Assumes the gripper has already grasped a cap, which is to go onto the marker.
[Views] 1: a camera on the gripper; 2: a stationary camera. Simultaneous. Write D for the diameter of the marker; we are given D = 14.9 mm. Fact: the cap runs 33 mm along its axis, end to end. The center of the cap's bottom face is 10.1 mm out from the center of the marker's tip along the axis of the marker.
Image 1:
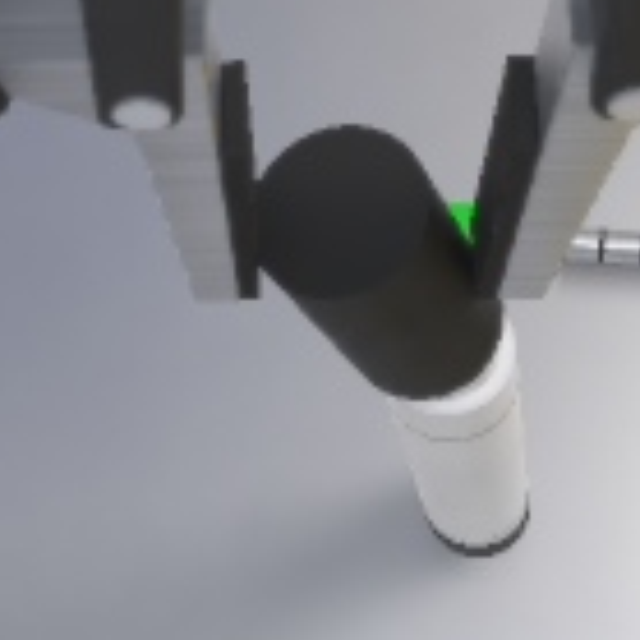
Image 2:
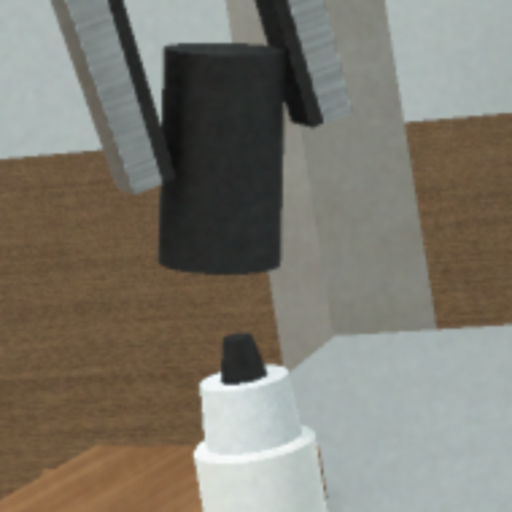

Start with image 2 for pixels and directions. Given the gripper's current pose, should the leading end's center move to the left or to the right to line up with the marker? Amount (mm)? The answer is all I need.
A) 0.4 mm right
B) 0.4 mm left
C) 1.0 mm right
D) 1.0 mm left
C
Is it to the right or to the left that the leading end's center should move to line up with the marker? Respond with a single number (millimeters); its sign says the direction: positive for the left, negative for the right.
-1.0
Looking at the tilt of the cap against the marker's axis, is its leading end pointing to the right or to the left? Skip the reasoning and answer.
left
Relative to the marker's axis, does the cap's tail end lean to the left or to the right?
right
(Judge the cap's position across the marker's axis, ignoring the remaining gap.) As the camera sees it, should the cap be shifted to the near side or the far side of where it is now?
the near side
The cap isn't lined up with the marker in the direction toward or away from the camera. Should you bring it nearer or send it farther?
Nearer
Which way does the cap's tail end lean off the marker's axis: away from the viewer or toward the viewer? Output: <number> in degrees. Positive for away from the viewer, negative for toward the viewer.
2
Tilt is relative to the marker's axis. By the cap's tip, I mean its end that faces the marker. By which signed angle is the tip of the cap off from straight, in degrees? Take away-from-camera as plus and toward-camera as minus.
-2°
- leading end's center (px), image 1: (423, 322)
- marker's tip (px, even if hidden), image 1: (434, 304)
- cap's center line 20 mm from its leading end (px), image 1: (374, 258)
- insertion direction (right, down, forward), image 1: [0.25, 0.41, 0.88]
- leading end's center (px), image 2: (219, 264)
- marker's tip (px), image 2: (237, 336)
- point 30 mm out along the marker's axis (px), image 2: (206, 142)
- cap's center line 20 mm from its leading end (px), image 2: (222, 133)
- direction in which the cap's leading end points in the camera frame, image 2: [-0.03, 1.00, -0.02]
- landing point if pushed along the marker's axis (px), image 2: (229, 329)
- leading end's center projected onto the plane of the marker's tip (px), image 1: (430, 350)
